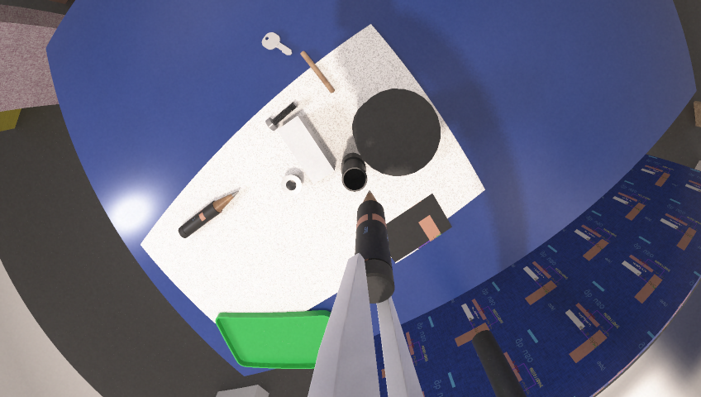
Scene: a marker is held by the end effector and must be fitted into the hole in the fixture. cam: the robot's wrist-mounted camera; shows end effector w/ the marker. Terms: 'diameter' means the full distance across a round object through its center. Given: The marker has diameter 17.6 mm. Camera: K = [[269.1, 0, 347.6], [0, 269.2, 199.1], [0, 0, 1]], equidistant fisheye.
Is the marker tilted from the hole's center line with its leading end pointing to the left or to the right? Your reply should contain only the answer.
Right
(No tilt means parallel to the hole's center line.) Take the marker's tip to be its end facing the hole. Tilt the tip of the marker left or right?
Left
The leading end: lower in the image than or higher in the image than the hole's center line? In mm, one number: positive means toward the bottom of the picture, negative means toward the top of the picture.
5
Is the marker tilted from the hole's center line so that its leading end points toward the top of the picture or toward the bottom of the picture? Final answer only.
Up
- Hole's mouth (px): (354,179)
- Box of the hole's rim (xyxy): [343, 168, 365, 190]
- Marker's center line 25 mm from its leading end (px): (370,204)
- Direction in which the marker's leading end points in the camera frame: [0.05, -0.39, 0.92]
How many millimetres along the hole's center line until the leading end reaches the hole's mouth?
Unclear when looking along the axis: probably 8 to 32 mm. A look from the side would settle it.
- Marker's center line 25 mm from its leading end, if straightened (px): (372,201)
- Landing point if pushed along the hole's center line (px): (367,184)
